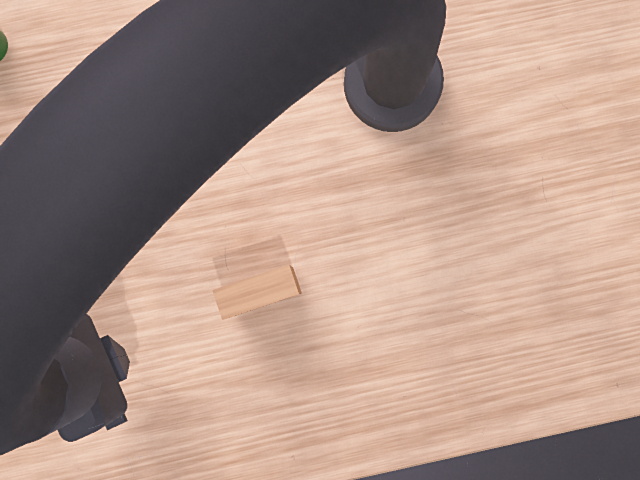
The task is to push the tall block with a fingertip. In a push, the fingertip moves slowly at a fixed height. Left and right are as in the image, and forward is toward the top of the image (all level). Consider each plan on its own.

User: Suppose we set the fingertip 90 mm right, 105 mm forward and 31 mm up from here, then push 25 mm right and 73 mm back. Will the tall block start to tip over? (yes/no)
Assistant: yes

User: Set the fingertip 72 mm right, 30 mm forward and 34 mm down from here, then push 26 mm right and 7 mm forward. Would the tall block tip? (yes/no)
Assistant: no
